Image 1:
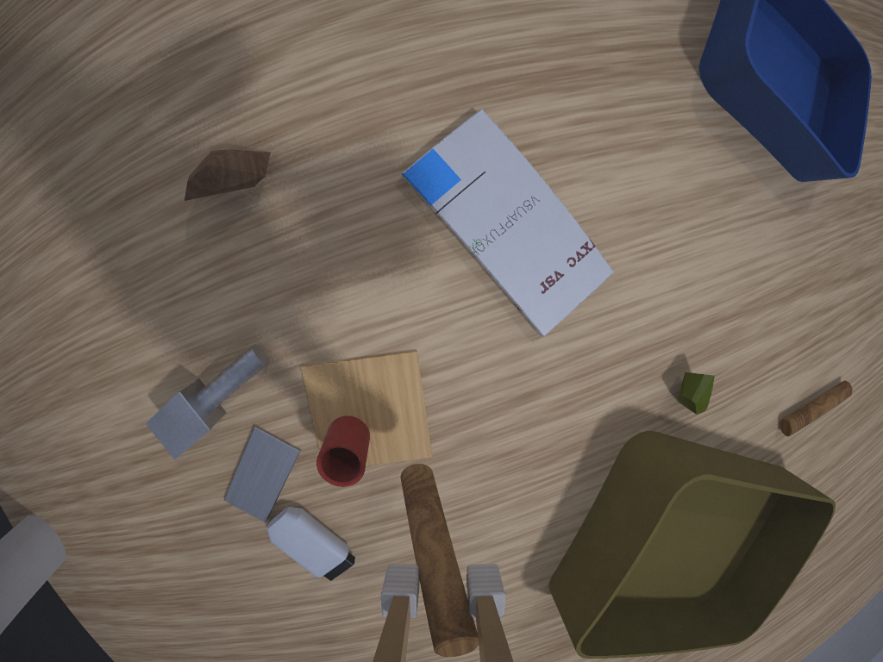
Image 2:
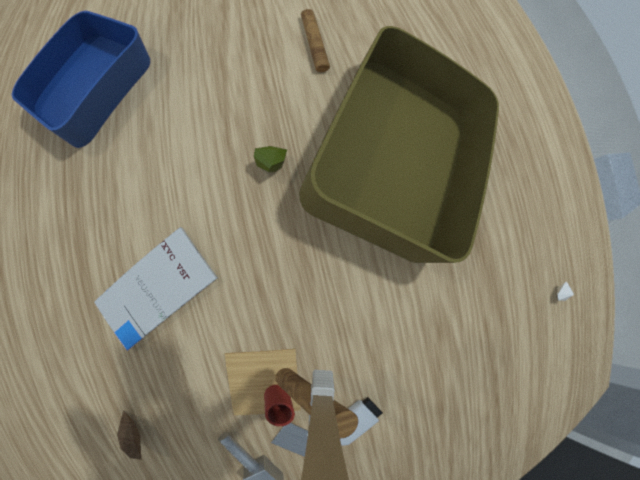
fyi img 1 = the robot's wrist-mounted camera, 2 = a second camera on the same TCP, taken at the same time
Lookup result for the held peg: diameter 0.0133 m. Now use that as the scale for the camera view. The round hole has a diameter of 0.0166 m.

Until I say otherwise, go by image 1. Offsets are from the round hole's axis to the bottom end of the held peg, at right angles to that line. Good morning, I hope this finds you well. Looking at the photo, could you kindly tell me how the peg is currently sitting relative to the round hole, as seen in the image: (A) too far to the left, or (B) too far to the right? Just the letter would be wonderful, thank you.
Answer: B
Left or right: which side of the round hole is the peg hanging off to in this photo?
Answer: right
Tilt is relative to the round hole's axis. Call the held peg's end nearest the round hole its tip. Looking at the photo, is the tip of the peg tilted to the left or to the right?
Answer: To the left.
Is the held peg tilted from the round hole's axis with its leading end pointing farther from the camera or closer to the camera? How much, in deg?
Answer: closer, 12 deg
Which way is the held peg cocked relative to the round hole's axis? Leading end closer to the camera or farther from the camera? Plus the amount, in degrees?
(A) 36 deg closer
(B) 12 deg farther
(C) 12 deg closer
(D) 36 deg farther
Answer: C
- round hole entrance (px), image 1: (340, 466)
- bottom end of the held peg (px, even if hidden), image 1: (416, 474)
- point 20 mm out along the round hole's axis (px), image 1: (333, 491)
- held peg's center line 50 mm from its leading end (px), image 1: (439, 574)
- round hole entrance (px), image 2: (279, 414)
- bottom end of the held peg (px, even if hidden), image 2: (284, 377)
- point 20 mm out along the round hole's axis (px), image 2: (282, 430)
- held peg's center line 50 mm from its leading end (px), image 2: (317, 404)
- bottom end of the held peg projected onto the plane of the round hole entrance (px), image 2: (284, 374)
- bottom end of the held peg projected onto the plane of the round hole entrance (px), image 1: (416, 469)
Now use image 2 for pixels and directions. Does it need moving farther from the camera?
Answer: Yes.
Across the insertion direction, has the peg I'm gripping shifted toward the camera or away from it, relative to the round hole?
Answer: It has shifted toward the camera.
